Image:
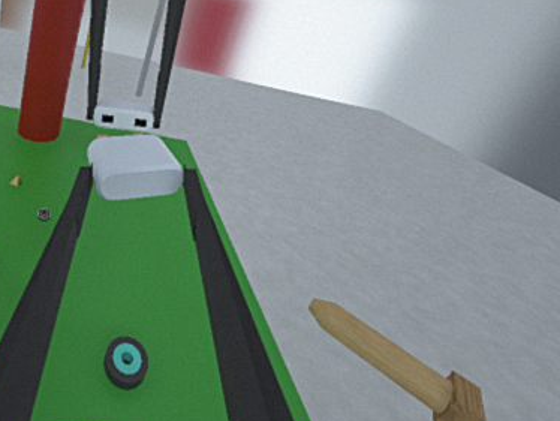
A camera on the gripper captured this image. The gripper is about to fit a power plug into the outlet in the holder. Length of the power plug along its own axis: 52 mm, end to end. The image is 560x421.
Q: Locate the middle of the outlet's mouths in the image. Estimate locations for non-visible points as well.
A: [124, 120]
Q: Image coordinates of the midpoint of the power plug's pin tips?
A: [119, 136]
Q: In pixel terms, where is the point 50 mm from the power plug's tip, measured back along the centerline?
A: [141, 181]
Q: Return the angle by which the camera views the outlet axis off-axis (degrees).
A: 22°
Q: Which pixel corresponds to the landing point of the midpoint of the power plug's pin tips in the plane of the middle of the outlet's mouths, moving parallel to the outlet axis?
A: [121, 123]
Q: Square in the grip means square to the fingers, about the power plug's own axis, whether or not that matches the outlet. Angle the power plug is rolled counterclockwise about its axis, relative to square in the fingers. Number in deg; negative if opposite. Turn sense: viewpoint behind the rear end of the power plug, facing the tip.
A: -3
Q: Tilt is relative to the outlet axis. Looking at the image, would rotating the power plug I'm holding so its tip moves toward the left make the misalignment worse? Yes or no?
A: Yes
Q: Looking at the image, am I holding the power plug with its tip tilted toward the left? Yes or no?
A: Yes
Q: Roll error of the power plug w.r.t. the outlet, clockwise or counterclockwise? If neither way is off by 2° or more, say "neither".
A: Counterclockwise
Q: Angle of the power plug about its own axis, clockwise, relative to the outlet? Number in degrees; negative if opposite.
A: -4
